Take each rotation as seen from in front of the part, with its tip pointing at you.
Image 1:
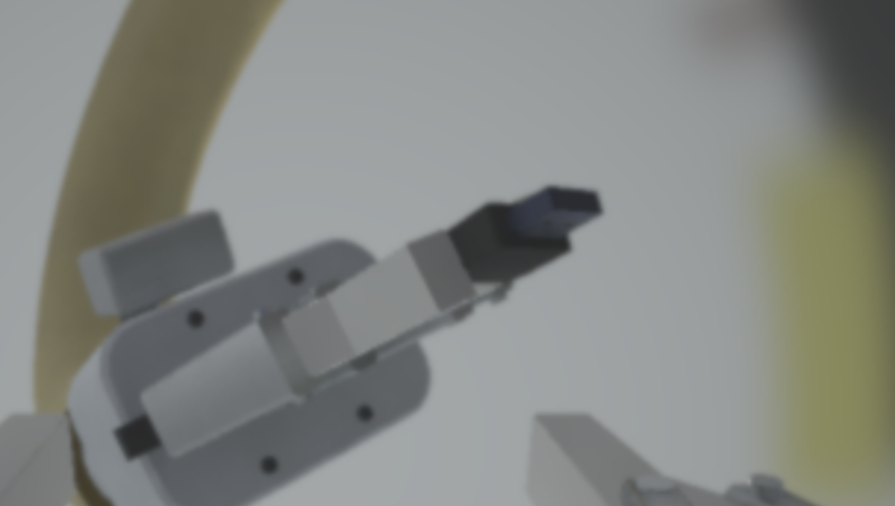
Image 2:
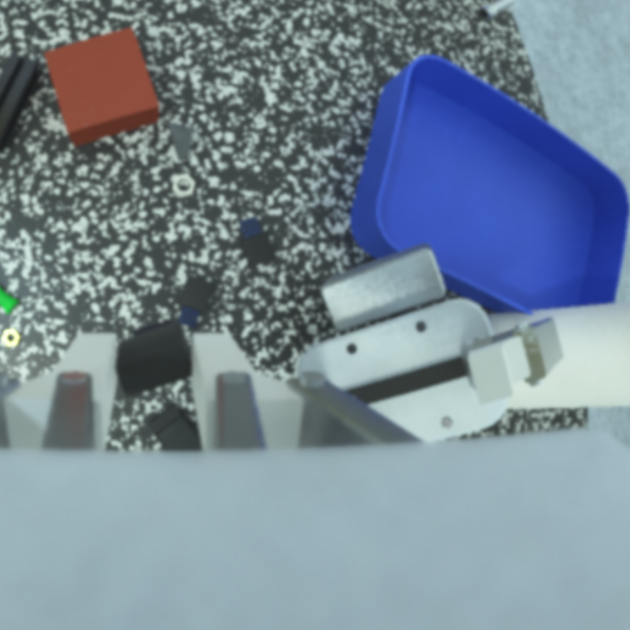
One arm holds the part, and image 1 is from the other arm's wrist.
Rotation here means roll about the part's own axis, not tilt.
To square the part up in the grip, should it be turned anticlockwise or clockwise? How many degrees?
20 degrees anticlockwise
